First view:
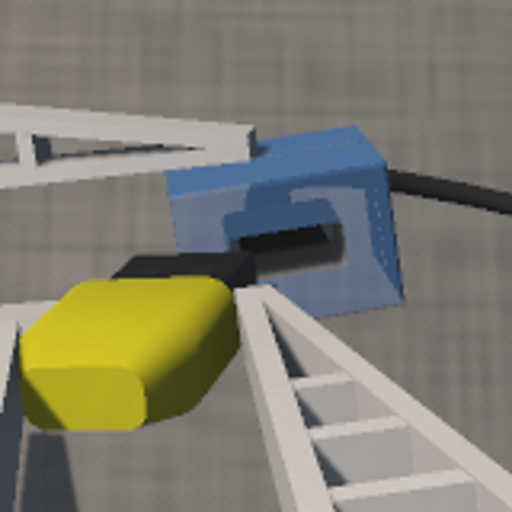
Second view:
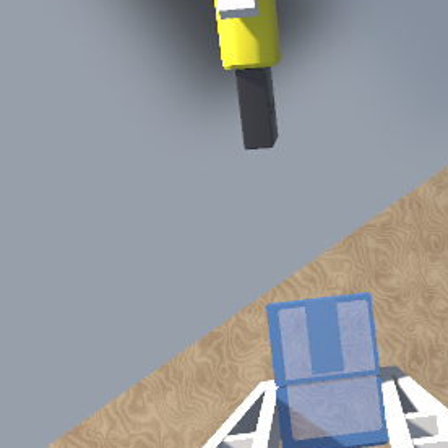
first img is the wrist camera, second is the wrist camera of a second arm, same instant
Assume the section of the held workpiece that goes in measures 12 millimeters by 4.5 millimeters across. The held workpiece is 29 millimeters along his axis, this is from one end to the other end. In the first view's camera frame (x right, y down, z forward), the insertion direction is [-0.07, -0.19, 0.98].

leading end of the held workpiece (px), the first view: x=196, y=275
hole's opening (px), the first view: x=289, y=252
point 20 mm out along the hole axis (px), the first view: x=311, y=302
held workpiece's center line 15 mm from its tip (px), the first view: x=143, y=332
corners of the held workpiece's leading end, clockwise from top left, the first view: x=133, y=254, x=254, y=250, x=260, y=296, x=140, y=299
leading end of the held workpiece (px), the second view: x=262, y=143
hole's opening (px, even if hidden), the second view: x=320, y=301
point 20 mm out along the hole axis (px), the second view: x=307, y=185
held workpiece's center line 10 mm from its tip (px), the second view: x=254, y=79
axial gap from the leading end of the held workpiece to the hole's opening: 25.5 mm
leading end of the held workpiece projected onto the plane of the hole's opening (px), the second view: x=280, y=302
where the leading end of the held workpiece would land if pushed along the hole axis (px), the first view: x=184, y=214
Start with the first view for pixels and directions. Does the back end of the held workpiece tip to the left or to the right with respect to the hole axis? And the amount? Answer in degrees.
21 degrees left
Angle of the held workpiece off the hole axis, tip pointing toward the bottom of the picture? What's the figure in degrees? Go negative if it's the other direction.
-5
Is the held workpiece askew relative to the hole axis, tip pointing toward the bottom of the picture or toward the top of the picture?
up
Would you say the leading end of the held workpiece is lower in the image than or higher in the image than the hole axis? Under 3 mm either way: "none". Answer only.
higher
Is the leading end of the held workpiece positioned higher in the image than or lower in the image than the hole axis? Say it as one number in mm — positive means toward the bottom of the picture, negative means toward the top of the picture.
-4.5
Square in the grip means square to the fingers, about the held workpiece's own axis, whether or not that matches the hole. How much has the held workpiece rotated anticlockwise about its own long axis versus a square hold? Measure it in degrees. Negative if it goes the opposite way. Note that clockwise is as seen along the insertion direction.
0
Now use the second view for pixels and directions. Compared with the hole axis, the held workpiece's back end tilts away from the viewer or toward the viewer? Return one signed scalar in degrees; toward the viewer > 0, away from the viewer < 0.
21
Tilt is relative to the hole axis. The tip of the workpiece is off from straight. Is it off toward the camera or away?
away
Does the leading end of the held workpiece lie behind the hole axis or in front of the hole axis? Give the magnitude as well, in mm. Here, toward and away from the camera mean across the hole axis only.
10.4 mm in front
